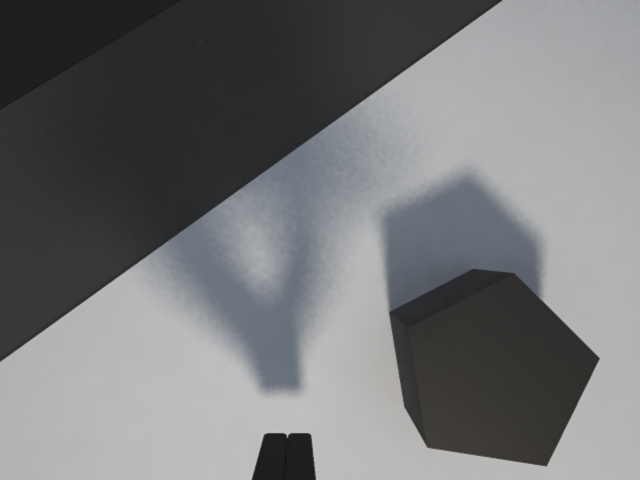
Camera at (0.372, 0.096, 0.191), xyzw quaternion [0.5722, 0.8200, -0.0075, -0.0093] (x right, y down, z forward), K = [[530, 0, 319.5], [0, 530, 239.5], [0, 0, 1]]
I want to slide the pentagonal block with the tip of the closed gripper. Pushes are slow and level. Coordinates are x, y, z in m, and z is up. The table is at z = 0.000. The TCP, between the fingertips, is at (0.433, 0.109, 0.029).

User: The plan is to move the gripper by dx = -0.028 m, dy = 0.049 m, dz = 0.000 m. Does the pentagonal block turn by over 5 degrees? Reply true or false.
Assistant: true
